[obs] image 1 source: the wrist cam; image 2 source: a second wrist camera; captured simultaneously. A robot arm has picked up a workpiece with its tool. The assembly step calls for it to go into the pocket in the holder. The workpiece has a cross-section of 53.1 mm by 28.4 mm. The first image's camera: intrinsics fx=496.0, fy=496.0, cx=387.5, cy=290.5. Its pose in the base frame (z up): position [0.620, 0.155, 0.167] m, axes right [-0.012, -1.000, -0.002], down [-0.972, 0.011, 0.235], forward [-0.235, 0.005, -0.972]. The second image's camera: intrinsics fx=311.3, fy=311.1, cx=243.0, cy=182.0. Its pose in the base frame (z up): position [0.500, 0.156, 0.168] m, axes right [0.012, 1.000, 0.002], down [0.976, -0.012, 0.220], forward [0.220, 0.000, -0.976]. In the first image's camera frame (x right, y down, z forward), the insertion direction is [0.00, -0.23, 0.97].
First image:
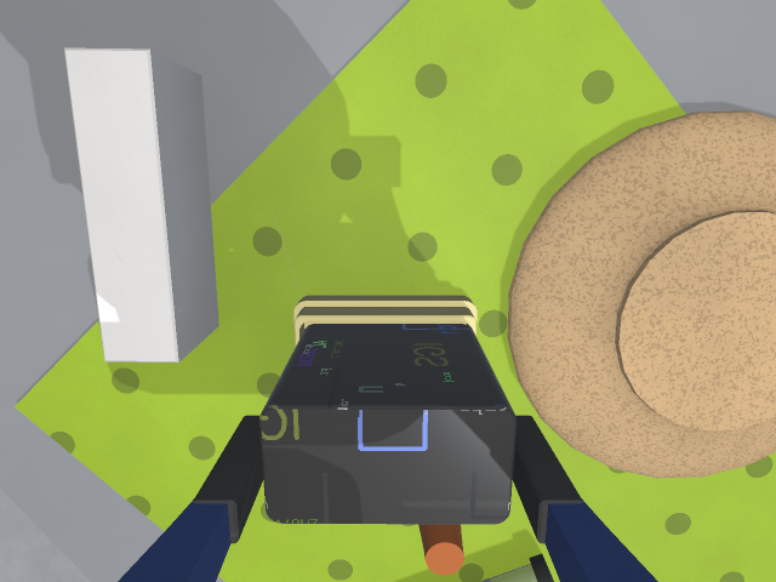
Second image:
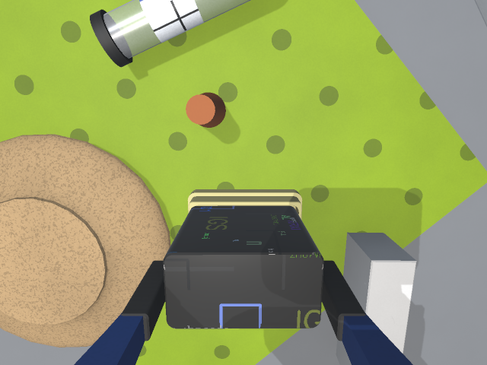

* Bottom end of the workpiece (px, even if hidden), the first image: [388, 365]
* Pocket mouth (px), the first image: [385, 364]
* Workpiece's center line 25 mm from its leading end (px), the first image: [388, 401]
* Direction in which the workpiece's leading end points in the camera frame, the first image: [0.01, -0.25, 0.97]
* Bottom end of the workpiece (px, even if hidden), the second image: [242, 232]
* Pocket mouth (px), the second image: [245, 232]
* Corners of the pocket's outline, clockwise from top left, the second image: [191, 204], [299, 204], [297, 258], [193, 259]
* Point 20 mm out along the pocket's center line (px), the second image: [245, 249]
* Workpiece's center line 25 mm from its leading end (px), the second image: [243, 253]
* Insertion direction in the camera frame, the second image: [0.00, -0.22, 0.98]
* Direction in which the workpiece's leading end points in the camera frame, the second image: [-0.01, -0.21, 0.98]
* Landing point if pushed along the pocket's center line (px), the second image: [242, 232]
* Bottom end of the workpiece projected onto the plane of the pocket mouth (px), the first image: [388, 365]

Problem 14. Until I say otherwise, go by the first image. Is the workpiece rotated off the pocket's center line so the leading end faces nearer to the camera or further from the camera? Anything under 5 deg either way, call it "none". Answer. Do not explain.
none

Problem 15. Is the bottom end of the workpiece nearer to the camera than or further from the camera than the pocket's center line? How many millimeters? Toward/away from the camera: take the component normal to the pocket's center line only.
Further, 0.2 mm

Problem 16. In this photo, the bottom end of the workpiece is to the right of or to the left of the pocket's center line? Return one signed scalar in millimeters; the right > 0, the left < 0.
1.1

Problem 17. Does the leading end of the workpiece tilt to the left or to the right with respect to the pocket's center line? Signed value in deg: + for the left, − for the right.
0

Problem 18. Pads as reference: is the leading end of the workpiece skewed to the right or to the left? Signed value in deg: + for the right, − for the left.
0
